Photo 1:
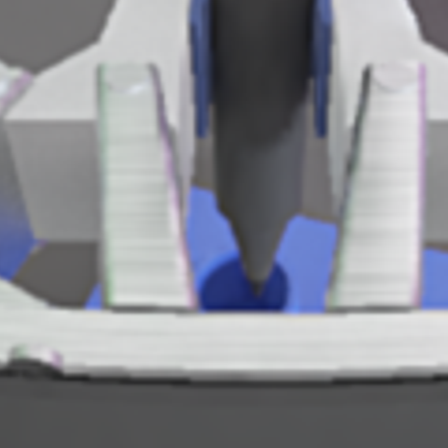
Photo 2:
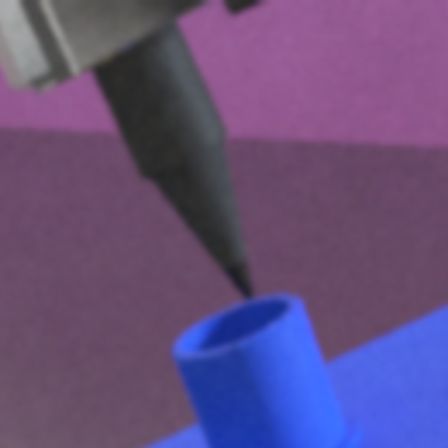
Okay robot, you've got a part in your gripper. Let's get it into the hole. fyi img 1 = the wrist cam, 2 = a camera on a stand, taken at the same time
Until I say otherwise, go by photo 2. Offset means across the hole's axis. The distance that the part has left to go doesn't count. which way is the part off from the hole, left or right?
right

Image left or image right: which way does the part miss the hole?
Image right

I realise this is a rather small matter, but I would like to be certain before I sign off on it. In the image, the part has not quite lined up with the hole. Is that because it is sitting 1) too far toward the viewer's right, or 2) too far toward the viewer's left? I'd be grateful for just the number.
1

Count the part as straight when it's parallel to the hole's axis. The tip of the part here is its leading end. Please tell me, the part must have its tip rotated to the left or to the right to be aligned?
To the left.

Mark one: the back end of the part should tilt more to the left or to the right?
right

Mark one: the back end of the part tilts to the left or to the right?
left

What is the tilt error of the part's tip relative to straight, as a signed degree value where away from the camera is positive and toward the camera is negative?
-10°
